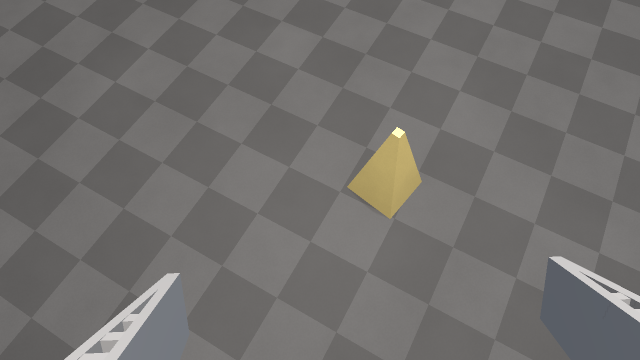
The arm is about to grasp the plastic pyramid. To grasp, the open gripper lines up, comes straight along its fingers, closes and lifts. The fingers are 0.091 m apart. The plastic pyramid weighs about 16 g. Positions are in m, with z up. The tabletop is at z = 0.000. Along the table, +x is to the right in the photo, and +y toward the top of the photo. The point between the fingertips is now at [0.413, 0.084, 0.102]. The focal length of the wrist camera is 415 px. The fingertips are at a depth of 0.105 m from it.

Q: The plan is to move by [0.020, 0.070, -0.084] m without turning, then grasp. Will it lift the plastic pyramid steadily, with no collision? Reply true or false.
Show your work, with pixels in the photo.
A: Open fingertips: [293, 196] and [472, 189]
Their height above the table: 0.019 m
Way in: clear.
The fingers overlap it by 0.005 m from their tips.
They meet a corner or a slope.
That's too steep for friction to hold.
Answer: false
